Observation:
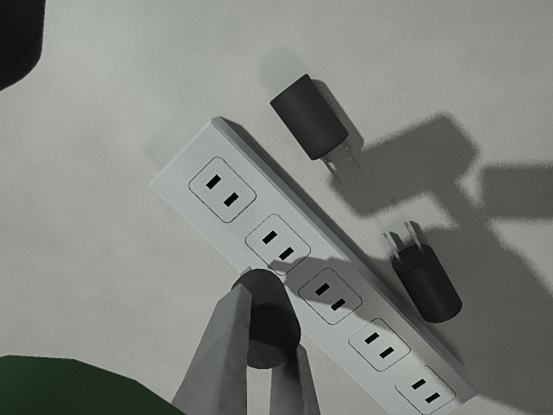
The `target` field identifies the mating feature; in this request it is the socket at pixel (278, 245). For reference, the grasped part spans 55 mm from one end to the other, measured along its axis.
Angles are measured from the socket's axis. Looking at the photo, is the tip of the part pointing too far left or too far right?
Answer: It's pointing too far left.

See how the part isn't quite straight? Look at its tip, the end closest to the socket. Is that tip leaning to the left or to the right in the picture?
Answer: Left

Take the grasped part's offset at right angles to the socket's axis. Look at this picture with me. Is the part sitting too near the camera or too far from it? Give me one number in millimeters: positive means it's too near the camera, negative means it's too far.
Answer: -12.0 mm

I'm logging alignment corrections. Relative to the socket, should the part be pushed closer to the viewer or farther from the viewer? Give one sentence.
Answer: It should be pushed closer to the viewer.

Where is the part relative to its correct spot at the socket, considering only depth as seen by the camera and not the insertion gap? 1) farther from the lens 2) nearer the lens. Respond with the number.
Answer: 1

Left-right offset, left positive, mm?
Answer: 9.1 mm

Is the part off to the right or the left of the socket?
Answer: It's off to the left.

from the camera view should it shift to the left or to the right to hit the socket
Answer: to the right

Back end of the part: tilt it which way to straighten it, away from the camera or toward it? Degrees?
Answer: Away from the camera, 9°
